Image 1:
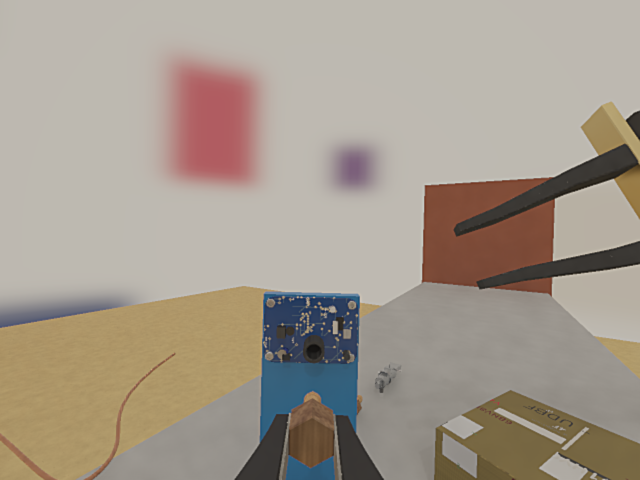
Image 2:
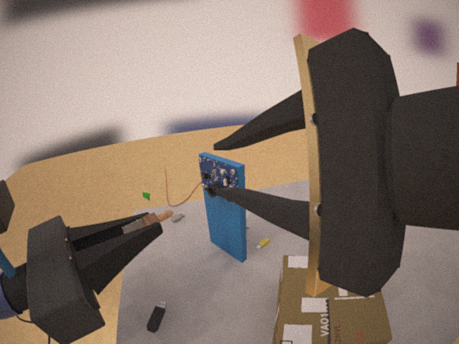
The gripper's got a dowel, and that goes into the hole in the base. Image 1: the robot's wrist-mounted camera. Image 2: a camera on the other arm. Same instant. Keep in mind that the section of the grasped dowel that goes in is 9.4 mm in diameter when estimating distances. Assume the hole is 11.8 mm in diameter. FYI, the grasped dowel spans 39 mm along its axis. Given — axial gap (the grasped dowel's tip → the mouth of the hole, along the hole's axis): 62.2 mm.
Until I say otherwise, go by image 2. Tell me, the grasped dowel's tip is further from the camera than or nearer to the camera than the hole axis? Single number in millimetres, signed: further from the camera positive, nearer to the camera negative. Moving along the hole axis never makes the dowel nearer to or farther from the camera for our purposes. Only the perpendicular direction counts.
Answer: 0.0

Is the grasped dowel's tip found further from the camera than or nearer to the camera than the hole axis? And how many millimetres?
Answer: 0.0 mm

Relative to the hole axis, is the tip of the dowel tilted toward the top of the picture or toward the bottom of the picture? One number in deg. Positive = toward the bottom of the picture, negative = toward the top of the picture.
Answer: 0
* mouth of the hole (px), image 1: (313, 352)
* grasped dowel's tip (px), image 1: (312, 395)
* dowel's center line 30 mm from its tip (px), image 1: (311, 429)
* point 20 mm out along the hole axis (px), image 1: (313, 363)
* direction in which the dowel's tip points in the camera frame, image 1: [-0.01, -0.01, 1.00]
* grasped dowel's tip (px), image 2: (172, 211)
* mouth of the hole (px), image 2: (210, 192)
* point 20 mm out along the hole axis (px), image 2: (199, 197)
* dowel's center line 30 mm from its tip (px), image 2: (151, 222)
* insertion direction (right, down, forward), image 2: [0.70, -0.34, 0.62]
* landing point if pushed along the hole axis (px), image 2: (210, 192)
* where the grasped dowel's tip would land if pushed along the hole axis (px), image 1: (313, 352)
